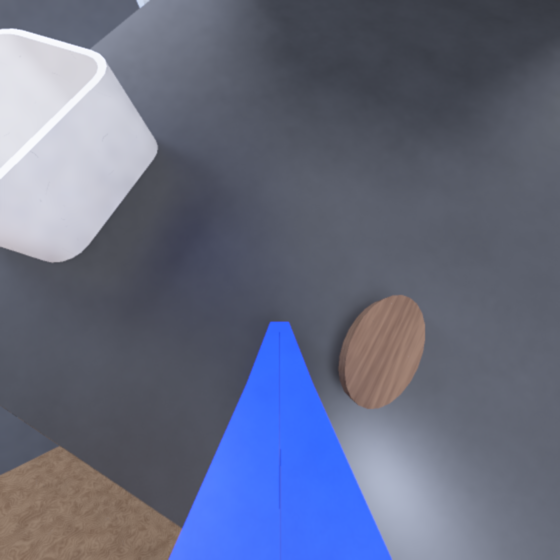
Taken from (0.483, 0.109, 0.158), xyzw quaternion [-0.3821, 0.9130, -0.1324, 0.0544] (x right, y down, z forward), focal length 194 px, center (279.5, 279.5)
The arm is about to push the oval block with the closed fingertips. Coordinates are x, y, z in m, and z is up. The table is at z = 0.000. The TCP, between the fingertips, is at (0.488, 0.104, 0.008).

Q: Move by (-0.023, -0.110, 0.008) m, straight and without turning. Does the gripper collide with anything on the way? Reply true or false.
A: false

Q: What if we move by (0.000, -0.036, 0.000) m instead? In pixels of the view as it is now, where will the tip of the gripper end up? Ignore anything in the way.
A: (311, 293)
